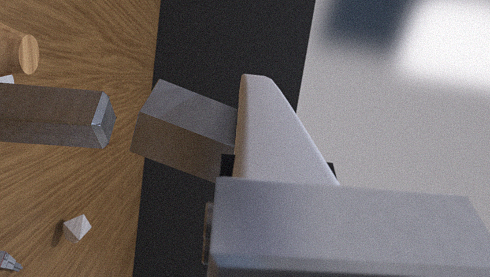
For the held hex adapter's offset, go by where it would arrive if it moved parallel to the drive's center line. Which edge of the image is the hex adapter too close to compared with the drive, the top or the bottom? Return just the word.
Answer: top
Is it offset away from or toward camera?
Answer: Away
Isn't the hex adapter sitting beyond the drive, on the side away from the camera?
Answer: Yes
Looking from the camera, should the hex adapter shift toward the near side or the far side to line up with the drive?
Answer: Near side
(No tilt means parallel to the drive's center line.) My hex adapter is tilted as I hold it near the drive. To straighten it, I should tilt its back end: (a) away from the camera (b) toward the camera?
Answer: a
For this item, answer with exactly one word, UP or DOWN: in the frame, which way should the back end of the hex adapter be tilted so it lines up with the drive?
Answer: UP
